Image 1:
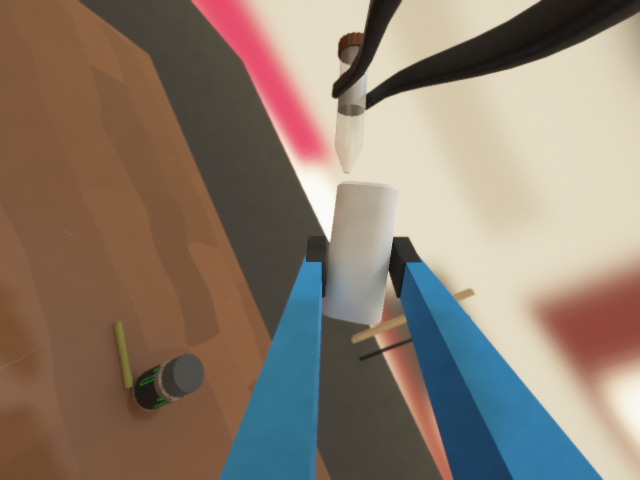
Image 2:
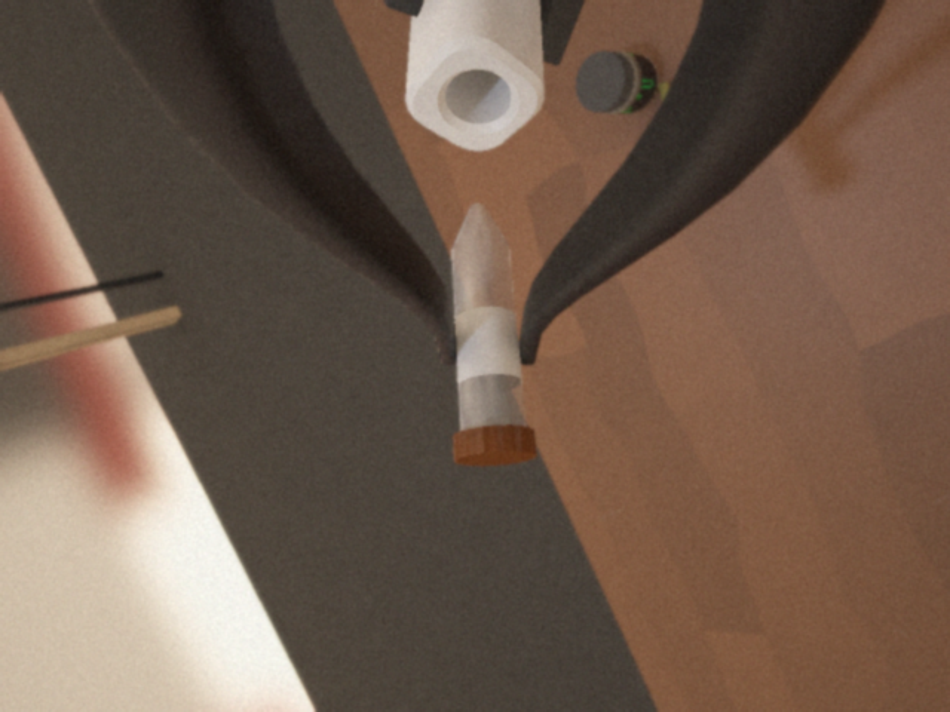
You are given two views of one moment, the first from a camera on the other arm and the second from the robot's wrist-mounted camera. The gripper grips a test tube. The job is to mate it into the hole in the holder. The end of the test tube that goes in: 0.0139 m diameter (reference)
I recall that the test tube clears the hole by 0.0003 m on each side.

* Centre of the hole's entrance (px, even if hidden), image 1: [368, 187]
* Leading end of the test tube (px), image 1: [346, 172]
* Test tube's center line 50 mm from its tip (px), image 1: [353, 71]
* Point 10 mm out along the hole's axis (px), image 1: [371, 164]
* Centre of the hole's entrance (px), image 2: [478, 104]
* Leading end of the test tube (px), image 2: [477, 207]
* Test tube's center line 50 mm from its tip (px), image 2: [491, 400]
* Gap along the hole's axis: 10 mm
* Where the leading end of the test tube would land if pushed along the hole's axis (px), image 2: [477, 175]
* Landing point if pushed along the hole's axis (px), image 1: [344, 191]

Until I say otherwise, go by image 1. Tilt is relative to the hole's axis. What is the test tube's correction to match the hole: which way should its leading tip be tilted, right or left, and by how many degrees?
Left, 4 degrees

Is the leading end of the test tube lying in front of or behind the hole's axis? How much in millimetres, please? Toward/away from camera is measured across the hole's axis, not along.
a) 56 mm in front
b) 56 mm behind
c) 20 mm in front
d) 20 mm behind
d

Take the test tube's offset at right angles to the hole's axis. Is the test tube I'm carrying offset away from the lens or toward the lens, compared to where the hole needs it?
It's offset away from the lens.

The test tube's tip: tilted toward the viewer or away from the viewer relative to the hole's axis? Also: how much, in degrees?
Away, 1°

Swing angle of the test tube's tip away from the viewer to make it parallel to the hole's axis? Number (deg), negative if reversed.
-1

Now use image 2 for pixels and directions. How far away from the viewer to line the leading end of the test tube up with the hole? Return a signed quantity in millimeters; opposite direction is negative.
-23

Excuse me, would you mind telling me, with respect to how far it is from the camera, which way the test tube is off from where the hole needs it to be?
Too far from the camera
